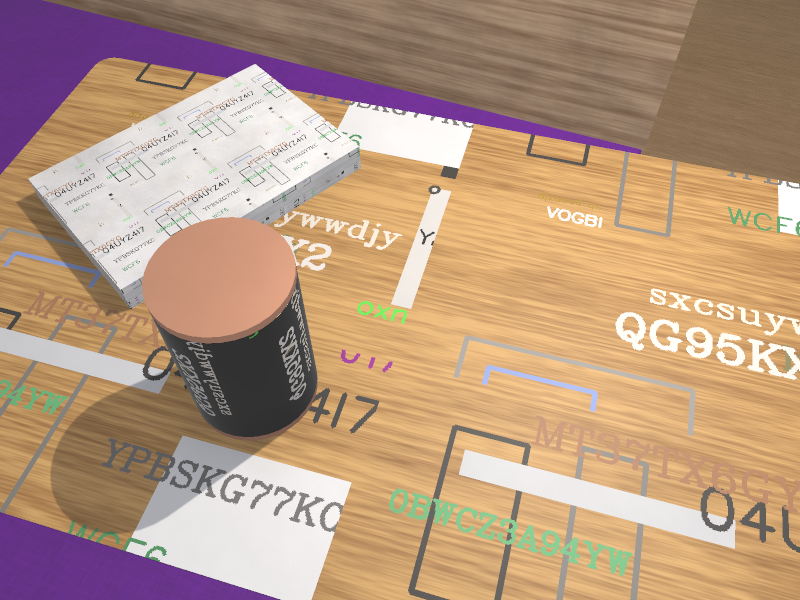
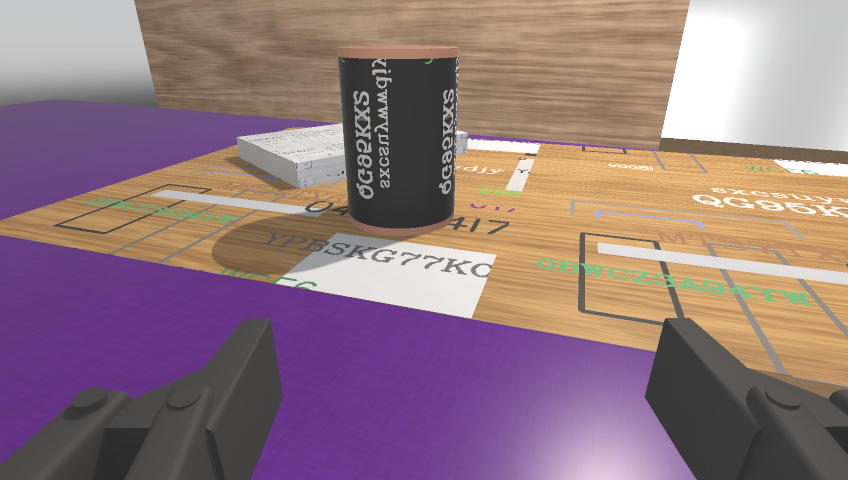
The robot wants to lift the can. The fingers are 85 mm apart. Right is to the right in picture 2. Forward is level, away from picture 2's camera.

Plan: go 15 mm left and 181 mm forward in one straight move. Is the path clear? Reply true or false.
true
